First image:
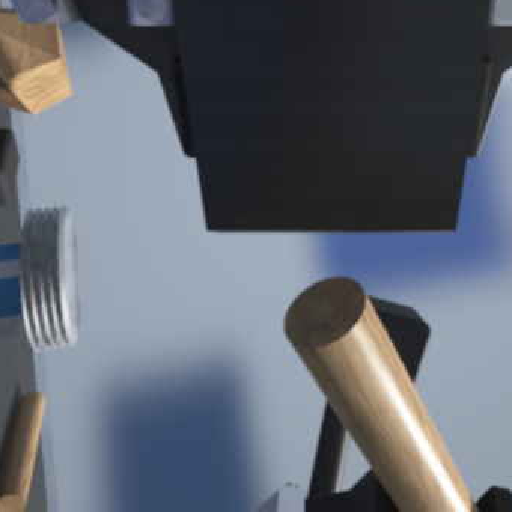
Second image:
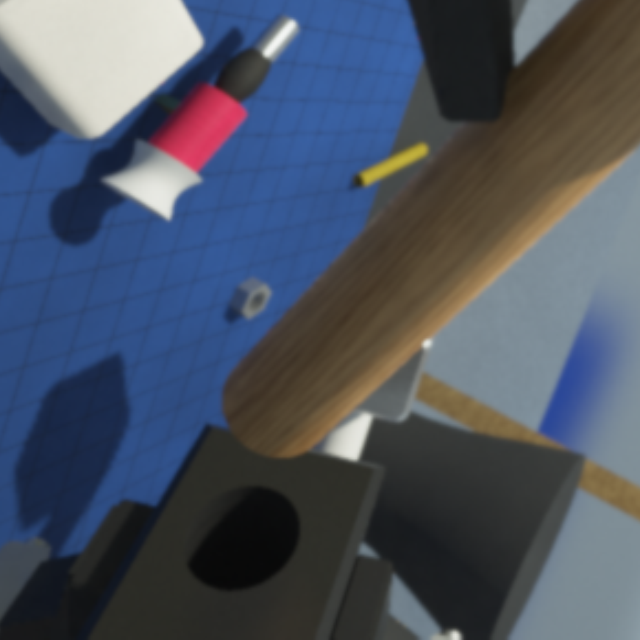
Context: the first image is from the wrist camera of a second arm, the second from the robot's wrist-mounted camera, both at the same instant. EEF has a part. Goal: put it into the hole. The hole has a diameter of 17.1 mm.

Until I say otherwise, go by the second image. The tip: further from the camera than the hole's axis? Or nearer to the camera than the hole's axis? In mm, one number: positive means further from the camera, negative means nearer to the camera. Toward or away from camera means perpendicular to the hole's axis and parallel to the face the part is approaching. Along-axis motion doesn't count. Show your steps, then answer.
The second image: tip at x=278, y=402, hole at x=244, y=535
The first image: tip at x=324, y=310, hole at x=322, y=170
Let g be the gap along the axis, d the offset away from the second image's camera, and s the offset to the right in the second image
s ≈ 1.2 mm
In the second image it looks 17.4 mm out along the axis: 0.49 g + 0.87 d - 0.01 s = 17.4
In the first image it looks 26.3 mm out along the axis: 0.85 g + 0.51 d + 0.14 s = 26.3
Solving: g = 28.3 mm, d = 4.1 mm
=> 4.1

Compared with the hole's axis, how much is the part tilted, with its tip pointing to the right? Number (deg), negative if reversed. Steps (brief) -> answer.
Tip at x=278, y=402
50 mm back along its center line: x=479, y=202
If it were straight, that would be at x=330, y=135
The difference has a component of 157.8 px to the right
At about 8.36 px/mm, that's 157.8 / 8.36 = 18.9 mm
Its tail end leans asin(18.9 / 50) = 22° that way, so its tip points to the left
=> -22
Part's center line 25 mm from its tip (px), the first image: x=371, y=390
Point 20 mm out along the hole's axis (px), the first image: x=323, y=261
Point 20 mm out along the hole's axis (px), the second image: x=258, y=461
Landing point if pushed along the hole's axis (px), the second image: x=256, y=510
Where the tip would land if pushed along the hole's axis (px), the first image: x=322, y=184
